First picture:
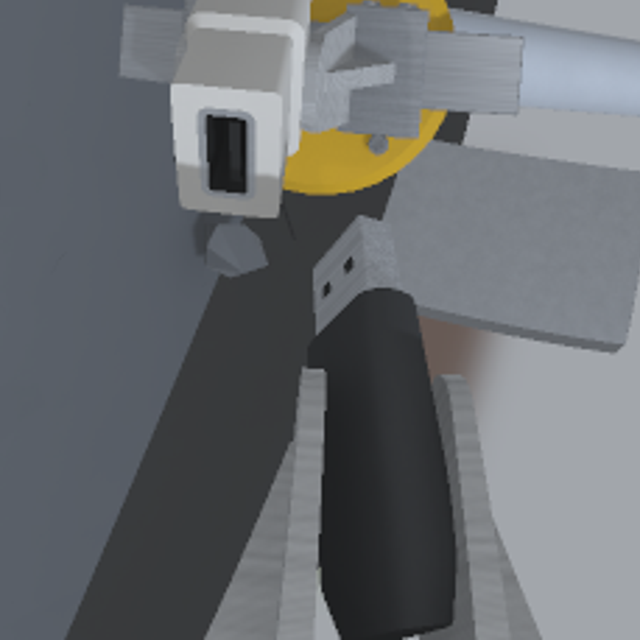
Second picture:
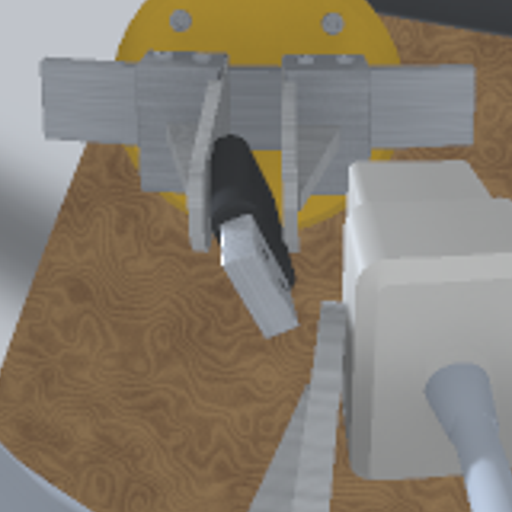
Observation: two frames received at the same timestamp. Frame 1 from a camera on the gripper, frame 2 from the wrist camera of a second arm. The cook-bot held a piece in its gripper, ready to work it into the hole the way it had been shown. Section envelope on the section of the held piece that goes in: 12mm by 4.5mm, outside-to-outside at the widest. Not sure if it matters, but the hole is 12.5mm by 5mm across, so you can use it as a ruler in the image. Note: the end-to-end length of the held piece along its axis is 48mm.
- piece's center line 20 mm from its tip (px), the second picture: (249, 230)
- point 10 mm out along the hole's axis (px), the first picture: (212, 213)
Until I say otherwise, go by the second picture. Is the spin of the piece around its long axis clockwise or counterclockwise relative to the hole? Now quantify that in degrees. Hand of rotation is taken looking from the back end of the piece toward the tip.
25° clockwise
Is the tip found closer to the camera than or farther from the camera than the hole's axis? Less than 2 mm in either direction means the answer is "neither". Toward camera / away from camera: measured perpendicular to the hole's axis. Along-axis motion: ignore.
farther
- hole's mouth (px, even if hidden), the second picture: (405, 245)
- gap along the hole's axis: 4.5 mm
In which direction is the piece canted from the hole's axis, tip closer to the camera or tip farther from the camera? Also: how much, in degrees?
0°
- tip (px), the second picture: (261, 297)
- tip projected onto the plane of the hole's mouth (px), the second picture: (260, 316)
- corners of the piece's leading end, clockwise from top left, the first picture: (358, 213), (390, 222), (341, 277), (311, 269)
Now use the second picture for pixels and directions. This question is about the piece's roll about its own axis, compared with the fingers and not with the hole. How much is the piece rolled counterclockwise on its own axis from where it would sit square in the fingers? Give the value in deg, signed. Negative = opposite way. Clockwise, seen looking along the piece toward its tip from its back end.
-24
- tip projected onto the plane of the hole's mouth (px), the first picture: (350, 221)
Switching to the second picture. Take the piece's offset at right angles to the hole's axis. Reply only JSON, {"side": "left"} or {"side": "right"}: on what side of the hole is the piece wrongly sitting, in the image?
{"side": "left"}
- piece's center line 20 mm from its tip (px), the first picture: (366, 385)
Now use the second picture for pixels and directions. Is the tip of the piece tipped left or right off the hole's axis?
right
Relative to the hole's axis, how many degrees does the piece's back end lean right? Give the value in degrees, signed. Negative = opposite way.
-6
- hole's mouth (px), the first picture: (227, 156)
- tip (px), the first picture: (349, 247)
